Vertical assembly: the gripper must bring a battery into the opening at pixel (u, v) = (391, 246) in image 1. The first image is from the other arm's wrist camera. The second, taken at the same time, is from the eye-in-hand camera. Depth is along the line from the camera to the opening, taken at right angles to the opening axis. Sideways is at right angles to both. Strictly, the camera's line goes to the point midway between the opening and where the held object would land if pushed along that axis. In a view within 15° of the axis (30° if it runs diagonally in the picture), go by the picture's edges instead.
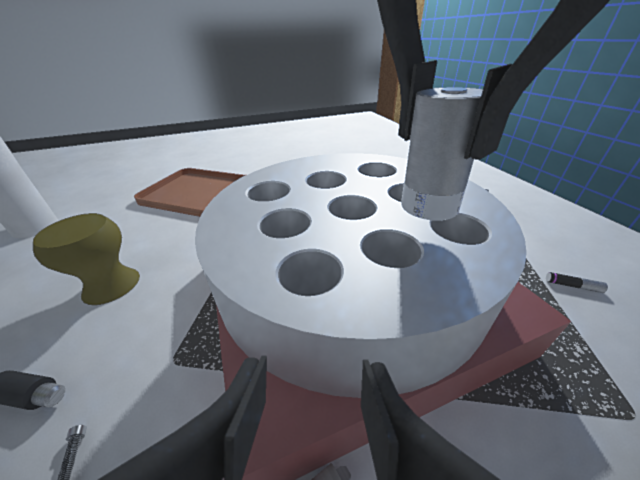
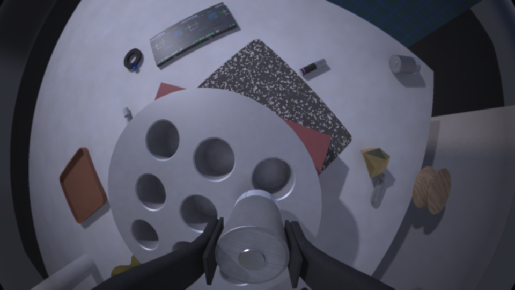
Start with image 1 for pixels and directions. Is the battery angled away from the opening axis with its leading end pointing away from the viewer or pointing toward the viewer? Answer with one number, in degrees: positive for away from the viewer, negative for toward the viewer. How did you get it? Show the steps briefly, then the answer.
If it were straight, the battery would be seen about 61° from end-on
It's seen about 62° from end-on
Its back end leans 62 - 61 = 1° away from the viewer, so its leading end points toward the viewer
So: -1
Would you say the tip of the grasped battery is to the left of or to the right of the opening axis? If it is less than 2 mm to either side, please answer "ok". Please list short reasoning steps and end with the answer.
Leading end at [429, 206], opening at [391, 246]
Gap along the axis ≈ 17.4 mm
Pushed straight in, it lands at [423, 230]
Its miss has a component of 28.1 px to the right
Scale that way ≈ 1.7 px/mm
Offset = 28.1 / 1.7 = 16.5 mm
So: right
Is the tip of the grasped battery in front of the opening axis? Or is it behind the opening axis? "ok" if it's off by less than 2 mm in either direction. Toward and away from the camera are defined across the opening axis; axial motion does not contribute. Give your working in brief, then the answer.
Image 1: leading end at [429, 206], opening at [391, 246]
Image 2: leading end at [256, 210], opening at [253, 233]
Let g be the gap along the axis, d the offset away from image 1's camera, and s the offset to the right in image 1
s ≈ 16.6 mm
In image 1 it looks 27.5 mm out along the axis: 0.79 g + 0.61 d - 0.04 s = 27.5
In image 2 it looks -17.1 mm out along the axis: 0.47 g - 0.75 d - 0.46 s = -17.1
Solving: g = 17.5 mm, d = 23.6 mm
So: behind
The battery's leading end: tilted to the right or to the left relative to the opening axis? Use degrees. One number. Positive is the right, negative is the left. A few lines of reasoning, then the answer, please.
Leading end at [429, 206]
50 mm back along its center line: [448, 117]
If it were straight, that would be at [451, 117]
The difference has a component of 3.1 px to the left
At about 2.19 px/mm, that's 3.1 / 2.19 = 1.4 mm
Its back end leans asin(1.4 / 50) = 2° that way, so its leading end points to the right
So: 2
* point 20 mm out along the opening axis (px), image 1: [395, 218]
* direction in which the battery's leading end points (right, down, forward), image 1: [0.05, 0.81, 0.58]
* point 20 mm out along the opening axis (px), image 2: [253, 244]
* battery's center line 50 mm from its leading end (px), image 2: [253, 245]
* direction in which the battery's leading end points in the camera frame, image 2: [0.03, -0.01, 1.00]
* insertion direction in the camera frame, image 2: [0.00, -0.01, 1.00]
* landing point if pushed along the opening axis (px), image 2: [256, 203]
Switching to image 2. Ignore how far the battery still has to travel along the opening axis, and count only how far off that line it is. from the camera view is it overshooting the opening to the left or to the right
to the right
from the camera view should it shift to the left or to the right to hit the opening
to the left
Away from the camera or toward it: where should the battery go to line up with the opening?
Away from it
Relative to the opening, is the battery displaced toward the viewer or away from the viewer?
Toward the viewer
